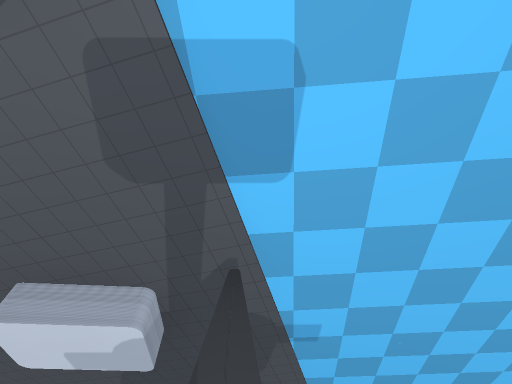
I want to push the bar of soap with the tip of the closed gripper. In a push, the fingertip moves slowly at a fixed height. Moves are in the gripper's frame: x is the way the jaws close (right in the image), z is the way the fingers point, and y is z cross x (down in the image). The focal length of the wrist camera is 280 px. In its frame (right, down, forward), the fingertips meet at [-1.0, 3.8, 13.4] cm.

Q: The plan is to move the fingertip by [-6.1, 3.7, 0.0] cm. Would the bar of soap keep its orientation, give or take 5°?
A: Yes.

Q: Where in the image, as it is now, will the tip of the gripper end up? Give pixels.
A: [129, 314]

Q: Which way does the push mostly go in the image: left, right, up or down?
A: left

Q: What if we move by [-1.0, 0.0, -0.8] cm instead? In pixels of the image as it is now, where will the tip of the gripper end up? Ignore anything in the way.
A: [211, 285]

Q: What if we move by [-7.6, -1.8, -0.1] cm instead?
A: [58, 246]

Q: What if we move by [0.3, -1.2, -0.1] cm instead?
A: [239, 255]

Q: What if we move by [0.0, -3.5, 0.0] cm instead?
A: [231, 215]
